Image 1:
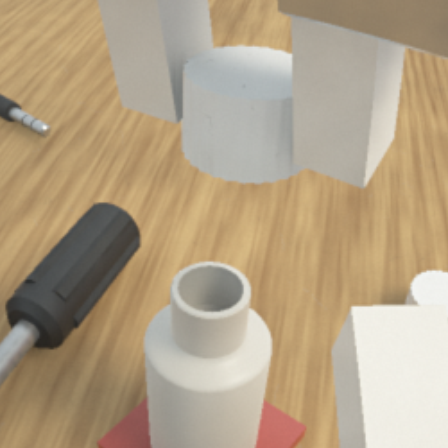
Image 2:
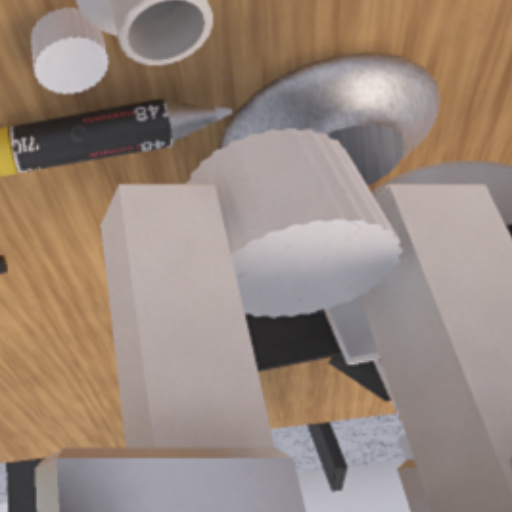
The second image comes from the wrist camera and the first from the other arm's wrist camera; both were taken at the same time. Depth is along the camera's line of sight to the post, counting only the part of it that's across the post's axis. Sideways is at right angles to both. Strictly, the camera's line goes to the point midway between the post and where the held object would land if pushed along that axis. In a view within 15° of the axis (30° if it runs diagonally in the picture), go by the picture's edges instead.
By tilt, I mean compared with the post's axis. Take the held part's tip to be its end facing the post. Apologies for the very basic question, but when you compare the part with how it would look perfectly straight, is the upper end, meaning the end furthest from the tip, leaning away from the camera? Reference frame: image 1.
Yes
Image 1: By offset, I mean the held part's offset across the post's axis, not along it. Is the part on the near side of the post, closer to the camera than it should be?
Yes
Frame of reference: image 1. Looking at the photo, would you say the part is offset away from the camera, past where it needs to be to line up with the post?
No
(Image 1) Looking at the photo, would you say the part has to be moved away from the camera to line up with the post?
Yes
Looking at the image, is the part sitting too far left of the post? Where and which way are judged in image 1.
No
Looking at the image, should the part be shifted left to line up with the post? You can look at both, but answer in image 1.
Yes
